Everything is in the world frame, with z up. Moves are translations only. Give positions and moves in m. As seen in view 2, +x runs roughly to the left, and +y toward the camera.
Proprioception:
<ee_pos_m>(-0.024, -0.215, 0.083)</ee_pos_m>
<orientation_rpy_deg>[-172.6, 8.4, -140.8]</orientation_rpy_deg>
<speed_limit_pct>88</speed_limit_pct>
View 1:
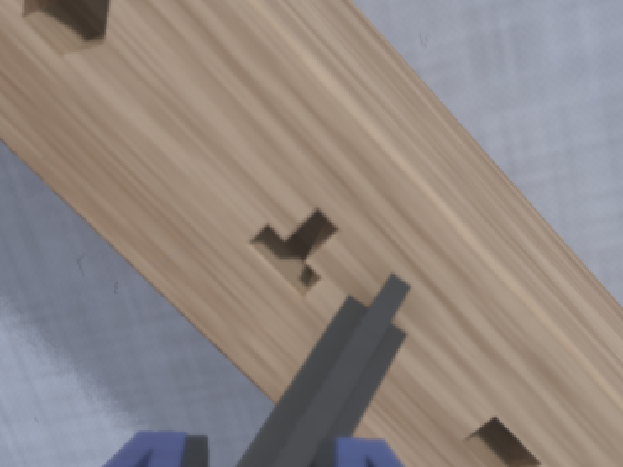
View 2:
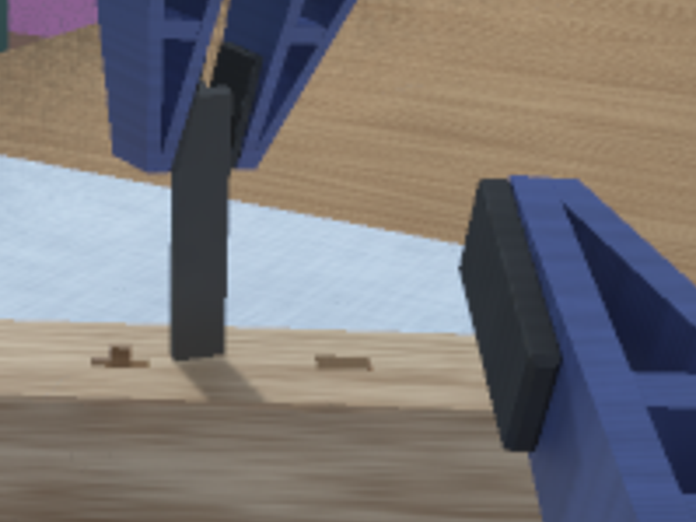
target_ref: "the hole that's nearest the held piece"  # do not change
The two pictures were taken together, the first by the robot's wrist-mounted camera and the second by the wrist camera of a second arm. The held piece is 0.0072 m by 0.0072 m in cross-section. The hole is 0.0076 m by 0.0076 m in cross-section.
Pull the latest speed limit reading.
88%

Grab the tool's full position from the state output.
(-0.024, -0.215, 0.083)
